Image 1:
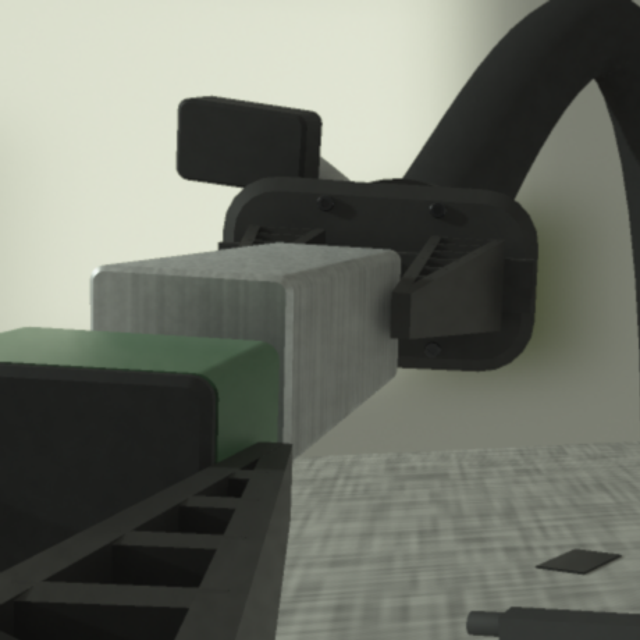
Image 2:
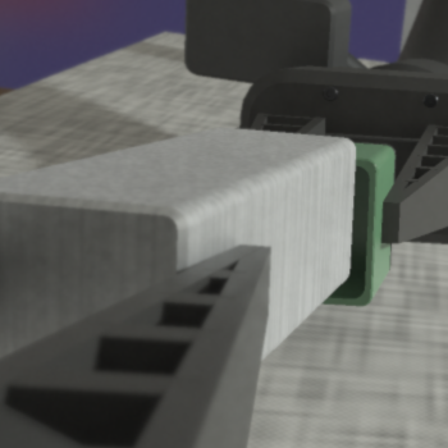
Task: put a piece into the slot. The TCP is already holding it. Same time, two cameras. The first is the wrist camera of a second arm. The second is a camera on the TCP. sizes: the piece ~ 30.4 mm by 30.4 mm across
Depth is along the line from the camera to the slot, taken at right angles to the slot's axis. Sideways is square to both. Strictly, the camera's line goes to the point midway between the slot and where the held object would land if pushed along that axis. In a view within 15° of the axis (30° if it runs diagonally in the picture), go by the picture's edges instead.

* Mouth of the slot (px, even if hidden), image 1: (145, 460)
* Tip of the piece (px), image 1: (189, 370)
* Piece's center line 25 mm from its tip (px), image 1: (246, 347)
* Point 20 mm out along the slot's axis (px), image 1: (195, 428)
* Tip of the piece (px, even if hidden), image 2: (281, 204)
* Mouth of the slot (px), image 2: (298, 229)
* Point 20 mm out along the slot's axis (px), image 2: (275, 249)
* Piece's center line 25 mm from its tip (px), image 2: (236, 228)
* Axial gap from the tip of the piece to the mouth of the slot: 18.6 mm
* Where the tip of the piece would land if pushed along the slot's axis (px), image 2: (302, 190)
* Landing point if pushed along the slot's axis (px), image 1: (141, 393)
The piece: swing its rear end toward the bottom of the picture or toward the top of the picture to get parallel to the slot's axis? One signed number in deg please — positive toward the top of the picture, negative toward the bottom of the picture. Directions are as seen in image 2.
-1
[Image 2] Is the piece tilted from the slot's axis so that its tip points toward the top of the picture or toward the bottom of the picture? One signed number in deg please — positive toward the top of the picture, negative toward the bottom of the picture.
-1
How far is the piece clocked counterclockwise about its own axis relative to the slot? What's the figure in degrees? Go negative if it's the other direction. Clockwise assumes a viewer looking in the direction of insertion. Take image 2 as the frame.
-1
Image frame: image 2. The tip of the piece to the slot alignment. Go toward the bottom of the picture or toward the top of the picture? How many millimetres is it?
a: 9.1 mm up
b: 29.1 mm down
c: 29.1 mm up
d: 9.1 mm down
d
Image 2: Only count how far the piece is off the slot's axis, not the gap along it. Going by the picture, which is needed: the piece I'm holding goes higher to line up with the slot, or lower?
lower
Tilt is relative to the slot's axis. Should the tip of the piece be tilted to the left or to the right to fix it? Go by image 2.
The tip should be tilted to the left.
